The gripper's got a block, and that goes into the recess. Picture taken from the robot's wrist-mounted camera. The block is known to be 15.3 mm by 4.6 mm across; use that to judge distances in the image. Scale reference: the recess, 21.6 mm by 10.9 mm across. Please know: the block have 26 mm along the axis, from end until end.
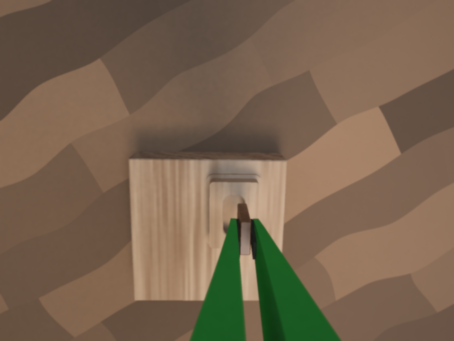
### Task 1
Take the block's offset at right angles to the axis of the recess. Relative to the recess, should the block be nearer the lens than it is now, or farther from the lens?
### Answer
Farther
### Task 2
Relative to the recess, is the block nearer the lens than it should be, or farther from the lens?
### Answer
Nearer
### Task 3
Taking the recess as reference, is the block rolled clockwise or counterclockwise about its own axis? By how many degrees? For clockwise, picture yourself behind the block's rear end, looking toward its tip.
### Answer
0.0°
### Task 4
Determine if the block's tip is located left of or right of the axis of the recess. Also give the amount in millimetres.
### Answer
right, 3.8 mm
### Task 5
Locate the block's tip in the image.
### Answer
(241, 218)
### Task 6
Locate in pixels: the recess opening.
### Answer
(233, 216)
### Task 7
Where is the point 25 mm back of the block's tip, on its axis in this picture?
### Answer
(245, 237)
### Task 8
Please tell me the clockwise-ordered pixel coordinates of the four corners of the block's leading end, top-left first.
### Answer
(237, 203), (246, 203), (246, 232), (236, 232)
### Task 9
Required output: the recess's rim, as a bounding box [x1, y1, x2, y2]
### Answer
[223, 195, 244, 235]
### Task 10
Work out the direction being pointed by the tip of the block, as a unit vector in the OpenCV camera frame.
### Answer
[-0.03, -0.22, 0.98]
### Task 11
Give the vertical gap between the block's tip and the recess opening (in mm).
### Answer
10.1 mm
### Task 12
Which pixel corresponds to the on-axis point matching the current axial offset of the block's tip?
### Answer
(234, 222)
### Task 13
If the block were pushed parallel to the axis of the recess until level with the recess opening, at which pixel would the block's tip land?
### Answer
(240, 211)
